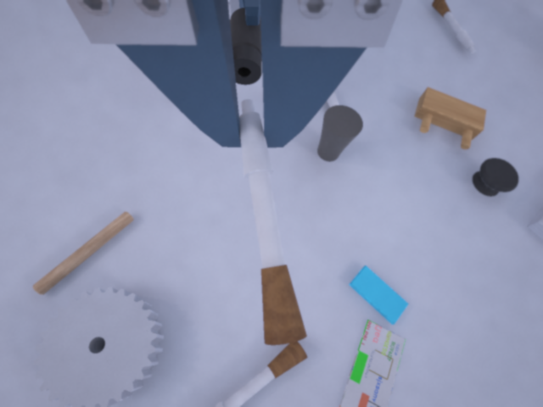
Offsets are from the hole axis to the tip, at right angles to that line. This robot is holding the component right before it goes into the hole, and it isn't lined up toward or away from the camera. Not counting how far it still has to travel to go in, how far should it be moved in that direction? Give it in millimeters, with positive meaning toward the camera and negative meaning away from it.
-2.9 mm
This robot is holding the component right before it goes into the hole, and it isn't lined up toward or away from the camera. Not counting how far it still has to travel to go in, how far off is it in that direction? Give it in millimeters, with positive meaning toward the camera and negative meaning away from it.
+2.9 mm
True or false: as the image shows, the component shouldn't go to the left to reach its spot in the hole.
False
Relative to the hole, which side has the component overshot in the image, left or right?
Right
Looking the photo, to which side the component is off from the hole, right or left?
Right
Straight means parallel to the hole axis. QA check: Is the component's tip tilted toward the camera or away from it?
The tip is tilted 10° toward the camera.
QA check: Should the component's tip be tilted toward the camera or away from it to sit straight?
The tip should be tilted 10° away from the camera.
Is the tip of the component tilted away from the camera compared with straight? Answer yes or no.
no
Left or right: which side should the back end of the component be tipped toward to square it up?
Left
